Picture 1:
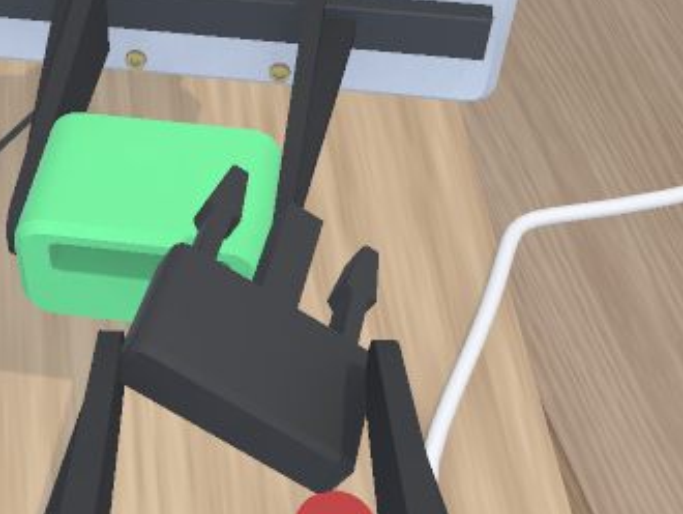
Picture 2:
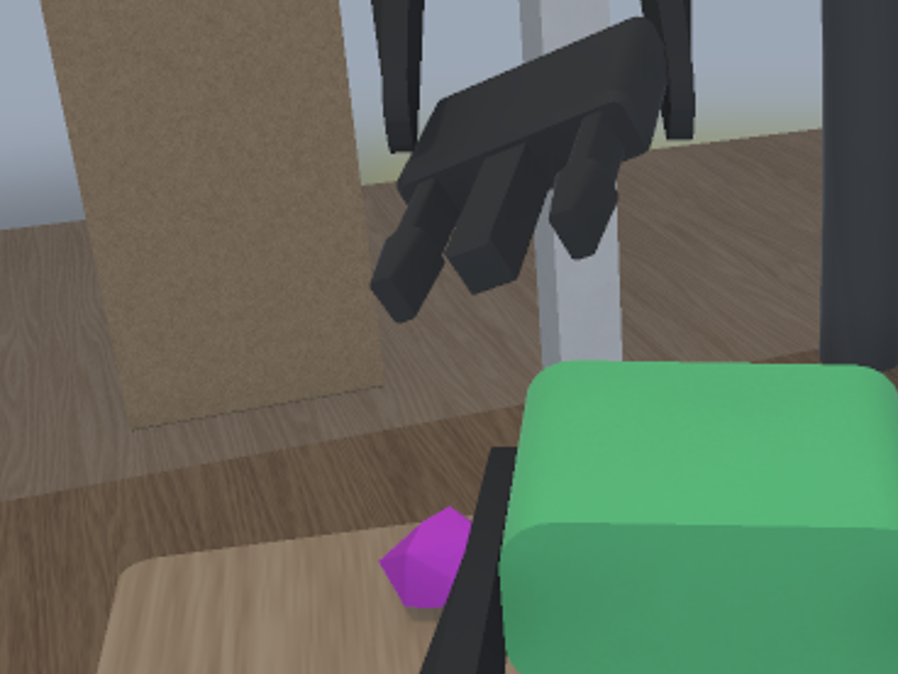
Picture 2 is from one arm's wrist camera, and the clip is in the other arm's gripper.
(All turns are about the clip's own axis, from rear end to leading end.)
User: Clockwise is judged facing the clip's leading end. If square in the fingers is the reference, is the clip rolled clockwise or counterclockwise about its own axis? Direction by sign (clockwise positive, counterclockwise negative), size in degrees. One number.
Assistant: -27.0
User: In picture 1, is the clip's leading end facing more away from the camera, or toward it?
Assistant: Away
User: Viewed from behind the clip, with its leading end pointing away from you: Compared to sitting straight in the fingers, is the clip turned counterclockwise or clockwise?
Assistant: Clockwise
